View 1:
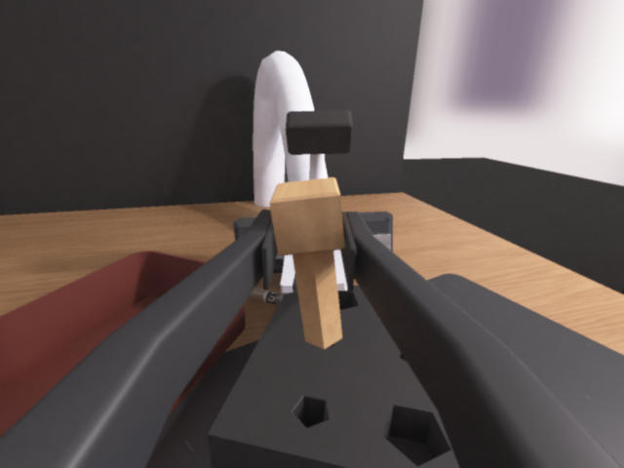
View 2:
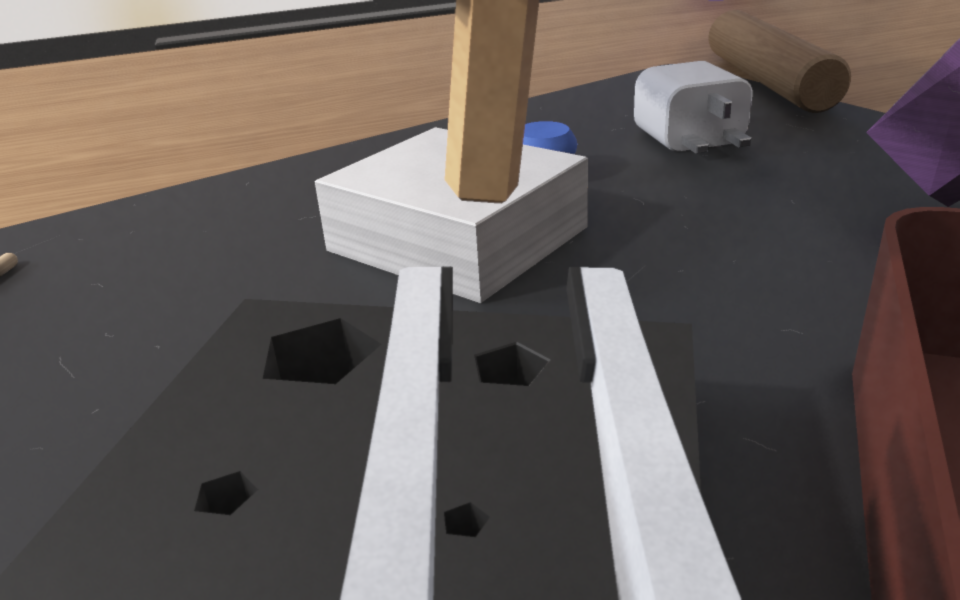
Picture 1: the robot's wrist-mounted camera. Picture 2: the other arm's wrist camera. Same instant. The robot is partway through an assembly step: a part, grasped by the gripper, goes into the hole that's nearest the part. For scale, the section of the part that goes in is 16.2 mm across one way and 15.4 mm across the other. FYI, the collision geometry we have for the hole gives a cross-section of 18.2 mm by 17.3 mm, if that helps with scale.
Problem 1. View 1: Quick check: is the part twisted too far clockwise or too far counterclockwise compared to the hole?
counterclockwise
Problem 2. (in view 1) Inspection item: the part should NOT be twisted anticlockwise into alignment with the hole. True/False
True
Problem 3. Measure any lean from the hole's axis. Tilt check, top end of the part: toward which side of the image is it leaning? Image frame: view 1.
Left
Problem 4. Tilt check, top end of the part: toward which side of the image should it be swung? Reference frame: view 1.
Right
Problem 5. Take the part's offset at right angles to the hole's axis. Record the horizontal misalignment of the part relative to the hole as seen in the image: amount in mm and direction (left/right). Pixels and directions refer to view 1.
4 mm right
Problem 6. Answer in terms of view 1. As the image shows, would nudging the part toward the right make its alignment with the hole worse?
Yes
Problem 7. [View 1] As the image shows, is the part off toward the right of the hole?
Yes
